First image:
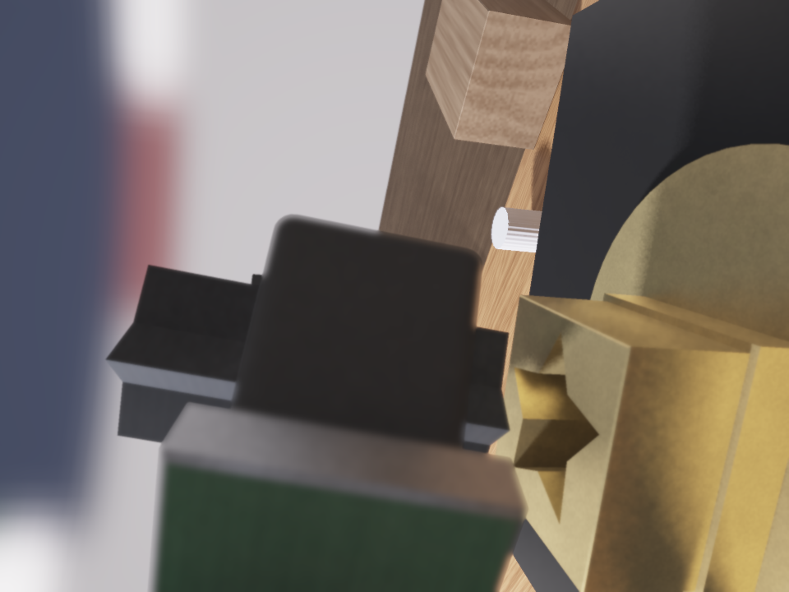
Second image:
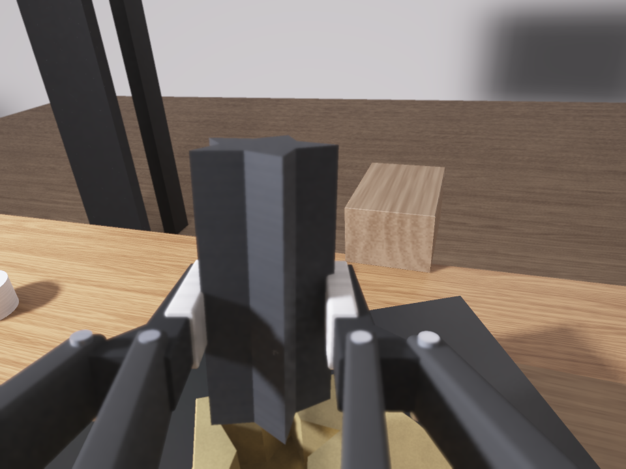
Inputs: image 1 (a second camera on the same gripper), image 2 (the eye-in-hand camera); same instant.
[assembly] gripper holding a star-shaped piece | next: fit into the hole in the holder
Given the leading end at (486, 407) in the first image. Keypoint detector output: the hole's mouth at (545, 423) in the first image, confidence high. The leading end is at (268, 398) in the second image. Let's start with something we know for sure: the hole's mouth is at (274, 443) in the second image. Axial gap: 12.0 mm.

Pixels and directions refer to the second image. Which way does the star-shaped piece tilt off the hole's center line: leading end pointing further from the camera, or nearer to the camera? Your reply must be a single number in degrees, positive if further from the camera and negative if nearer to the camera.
-8

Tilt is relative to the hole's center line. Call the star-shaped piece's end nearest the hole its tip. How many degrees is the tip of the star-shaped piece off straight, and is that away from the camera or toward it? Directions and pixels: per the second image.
8°, toward the camera

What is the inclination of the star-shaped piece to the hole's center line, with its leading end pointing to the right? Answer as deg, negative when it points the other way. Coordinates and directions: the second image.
-5

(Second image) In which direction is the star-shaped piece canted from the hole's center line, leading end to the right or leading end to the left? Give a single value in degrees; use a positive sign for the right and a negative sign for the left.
-5

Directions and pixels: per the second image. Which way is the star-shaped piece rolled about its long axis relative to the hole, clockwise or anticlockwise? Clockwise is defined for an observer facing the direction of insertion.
Clockwise

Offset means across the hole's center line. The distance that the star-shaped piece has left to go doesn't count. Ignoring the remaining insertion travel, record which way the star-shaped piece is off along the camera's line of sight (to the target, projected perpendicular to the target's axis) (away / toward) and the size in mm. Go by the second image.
Away, 8.3 mm

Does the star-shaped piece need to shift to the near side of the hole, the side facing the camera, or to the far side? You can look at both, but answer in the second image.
near
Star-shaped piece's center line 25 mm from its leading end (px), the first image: (388, 390)
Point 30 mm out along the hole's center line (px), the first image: (425, 420)
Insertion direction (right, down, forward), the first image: [0.98, 0.07, 0.20]
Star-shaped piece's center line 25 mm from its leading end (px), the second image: (266, 334)
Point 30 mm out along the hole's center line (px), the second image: (265, 378)
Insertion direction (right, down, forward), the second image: [0.05, 0.87, 0.49]
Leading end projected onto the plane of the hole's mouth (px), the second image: (271, 422)
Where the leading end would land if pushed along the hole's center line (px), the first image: (530, 409)

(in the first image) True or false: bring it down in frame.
True

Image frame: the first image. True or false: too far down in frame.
False
